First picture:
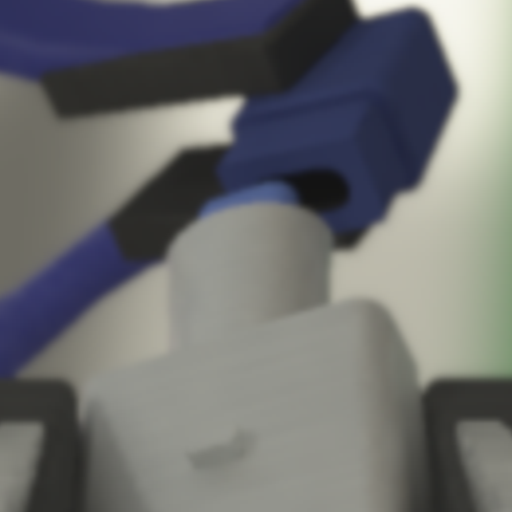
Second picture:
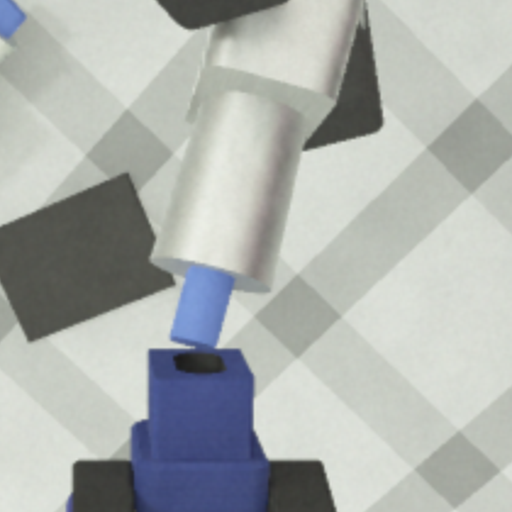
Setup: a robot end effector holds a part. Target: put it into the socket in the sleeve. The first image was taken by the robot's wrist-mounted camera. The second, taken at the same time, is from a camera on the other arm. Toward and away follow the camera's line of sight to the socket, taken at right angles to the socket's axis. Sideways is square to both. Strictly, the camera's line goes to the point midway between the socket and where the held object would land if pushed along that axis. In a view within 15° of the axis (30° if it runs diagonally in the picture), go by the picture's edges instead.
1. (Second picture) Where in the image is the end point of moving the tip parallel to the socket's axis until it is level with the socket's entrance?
(191, 371)

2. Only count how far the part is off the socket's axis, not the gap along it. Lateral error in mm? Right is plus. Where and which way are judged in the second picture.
-0.7 mm

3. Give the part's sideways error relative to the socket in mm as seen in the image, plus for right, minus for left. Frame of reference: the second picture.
-0.7 mm

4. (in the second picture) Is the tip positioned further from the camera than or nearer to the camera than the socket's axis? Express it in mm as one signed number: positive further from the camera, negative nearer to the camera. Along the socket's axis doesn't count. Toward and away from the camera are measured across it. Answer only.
-3.8

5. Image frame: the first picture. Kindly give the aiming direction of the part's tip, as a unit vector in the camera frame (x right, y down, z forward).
[0.00, -0.55, 0.83]

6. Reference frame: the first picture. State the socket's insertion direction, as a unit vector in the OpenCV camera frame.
[0.32, -0.40, 0.86]

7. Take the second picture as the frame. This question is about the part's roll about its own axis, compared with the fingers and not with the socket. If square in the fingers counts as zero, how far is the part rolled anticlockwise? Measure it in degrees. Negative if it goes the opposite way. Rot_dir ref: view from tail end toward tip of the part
+23

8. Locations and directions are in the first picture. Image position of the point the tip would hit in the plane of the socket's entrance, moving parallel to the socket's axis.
(257, 192)

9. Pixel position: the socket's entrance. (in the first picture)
(300, 194)

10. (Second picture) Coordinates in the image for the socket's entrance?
(199, 362)

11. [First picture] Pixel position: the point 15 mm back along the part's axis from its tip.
(249, 337)

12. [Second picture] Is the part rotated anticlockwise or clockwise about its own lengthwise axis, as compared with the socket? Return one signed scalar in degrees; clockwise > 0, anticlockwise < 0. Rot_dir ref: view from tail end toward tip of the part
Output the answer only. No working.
+2

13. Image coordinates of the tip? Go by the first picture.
(248, 207)

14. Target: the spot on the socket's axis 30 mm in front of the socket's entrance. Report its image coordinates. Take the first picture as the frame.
(174, 418)

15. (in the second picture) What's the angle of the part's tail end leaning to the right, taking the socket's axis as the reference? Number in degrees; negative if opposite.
+14

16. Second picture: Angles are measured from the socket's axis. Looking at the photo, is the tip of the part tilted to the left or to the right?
To the left.

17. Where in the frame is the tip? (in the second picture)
(192, 343)

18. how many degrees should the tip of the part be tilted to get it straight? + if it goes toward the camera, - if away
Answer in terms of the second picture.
-15°

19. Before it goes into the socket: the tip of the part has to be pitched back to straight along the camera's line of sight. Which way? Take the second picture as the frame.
Away from the lens

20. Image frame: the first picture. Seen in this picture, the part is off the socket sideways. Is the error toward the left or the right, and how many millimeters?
Toward the left, 3.2 mm

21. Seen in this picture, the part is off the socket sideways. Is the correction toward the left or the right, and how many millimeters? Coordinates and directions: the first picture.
Toward the right, 3.2 mm

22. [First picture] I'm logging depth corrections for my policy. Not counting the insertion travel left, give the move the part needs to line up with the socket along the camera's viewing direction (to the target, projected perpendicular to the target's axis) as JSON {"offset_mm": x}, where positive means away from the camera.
{"offset_mm": -2.2}
